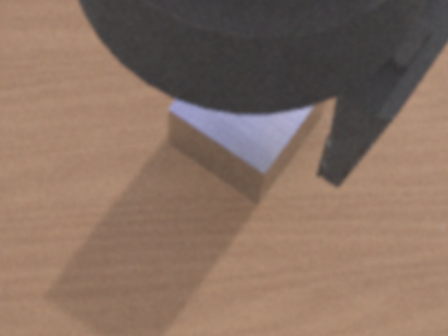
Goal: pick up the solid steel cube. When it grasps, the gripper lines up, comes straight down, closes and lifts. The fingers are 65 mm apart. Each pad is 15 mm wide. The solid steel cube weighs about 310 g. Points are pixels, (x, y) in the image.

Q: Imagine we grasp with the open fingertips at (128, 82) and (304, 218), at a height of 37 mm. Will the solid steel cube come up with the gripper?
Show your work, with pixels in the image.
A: Way in: clear.
Between the pads: nothing. They close 3 mm short of it.
Answer: No.
